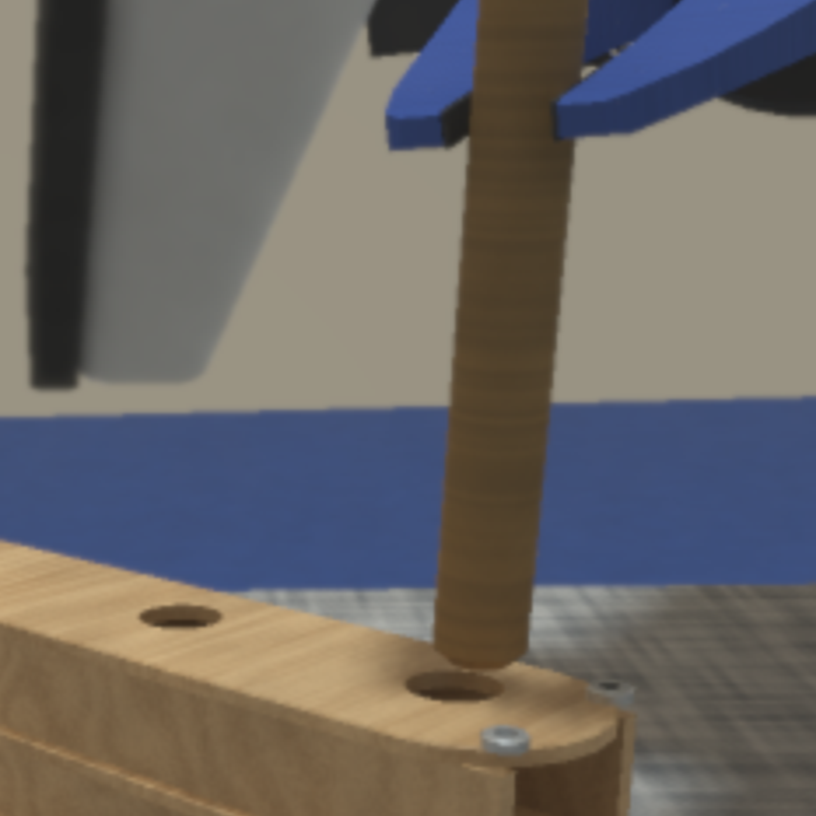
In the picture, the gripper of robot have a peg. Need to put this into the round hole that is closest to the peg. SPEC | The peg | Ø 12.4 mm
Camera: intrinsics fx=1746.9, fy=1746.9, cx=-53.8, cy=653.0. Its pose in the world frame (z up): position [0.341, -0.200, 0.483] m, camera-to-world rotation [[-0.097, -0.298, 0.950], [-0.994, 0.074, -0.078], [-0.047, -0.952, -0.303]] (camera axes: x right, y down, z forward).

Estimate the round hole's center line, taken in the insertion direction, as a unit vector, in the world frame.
[0.00, 0.00, -1.00]
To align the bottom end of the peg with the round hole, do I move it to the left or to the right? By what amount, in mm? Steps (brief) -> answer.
Lower end at [478, 659], round hole at [454, 686]
Gap along the axis ≈ 4.0 mm
Pushed straight in, it lands at [477, 687]
Its miss has a component of 23.1 px to the right
Scale that way ≈ 7.69 px/mm
Offset = 23.1 / 7.69 = 3.0 mm
Answer: left, 3.0 mm
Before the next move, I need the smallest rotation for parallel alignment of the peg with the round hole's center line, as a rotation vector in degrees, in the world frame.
[0, 4, 0]
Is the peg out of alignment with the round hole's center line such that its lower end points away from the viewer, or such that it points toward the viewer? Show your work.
If it were straight, the peg would be seen about 72° from end-on
It's seen about 69° from end-on
Its rear end leans 72 - 69 = 3° toward the viewer, so its lower end points away from the viewer
Answer: away
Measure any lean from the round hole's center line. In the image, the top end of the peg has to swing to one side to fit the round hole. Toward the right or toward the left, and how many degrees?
Toward the left, 2°
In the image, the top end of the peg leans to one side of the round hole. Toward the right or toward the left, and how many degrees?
Toward the right, 2°
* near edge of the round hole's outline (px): [453, 702]
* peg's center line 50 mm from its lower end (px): [509, 285]
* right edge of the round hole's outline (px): [505, 688]
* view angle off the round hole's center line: 71°
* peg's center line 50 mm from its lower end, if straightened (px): [496, 282]
